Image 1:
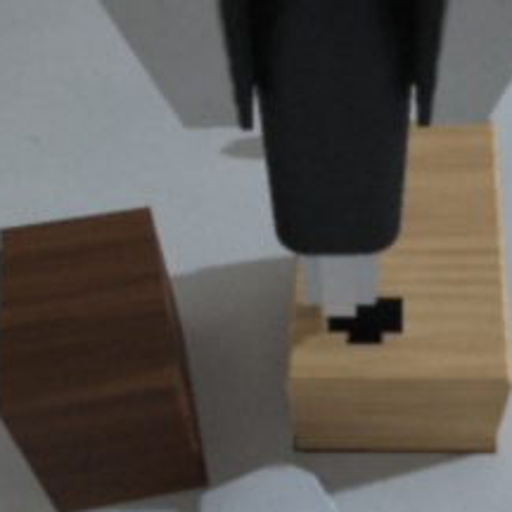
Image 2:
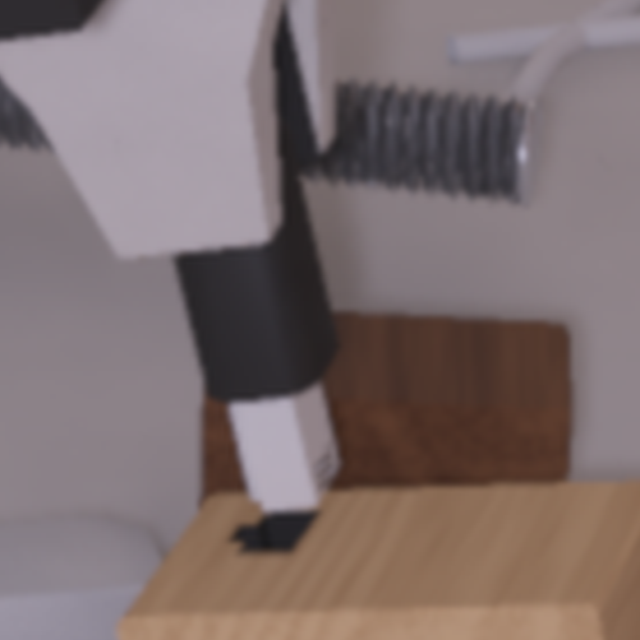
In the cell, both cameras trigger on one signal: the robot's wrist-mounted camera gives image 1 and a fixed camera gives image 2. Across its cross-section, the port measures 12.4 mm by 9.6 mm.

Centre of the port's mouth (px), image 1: [365, 314]
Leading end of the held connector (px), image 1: [339, 288]
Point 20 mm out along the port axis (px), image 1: [363, 216]
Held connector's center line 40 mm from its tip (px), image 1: [333, 38]
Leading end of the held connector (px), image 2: [301, 489]
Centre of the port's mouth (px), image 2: [278, 532]
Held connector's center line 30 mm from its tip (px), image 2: [246, 255]
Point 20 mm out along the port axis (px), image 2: [250, 375]
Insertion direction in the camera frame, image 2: [0.14, 0.87, 0.48]
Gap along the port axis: 3.6 mm
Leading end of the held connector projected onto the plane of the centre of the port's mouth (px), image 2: [306, 516]
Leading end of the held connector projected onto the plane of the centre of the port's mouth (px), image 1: [339, 303]

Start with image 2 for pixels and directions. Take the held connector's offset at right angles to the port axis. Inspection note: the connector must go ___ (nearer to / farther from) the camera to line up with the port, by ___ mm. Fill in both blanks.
Nearer to, 3.1 mm

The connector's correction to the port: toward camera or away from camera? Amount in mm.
Toward camera, 3.1 mm.

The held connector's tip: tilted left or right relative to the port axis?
Right

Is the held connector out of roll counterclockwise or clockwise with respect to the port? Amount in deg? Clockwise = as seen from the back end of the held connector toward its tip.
Counterclockwise, 3 deg

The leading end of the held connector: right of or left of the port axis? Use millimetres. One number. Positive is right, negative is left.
3.6

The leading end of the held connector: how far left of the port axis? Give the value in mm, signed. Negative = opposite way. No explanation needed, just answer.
-3.6

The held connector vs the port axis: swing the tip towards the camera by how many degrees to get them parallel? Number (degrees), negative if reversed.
1

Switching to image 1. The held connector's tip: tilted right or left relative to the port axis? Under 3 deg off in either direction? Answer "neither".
neither

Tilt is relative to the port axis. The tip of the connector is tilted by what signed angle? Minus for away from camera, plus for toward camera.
-3°
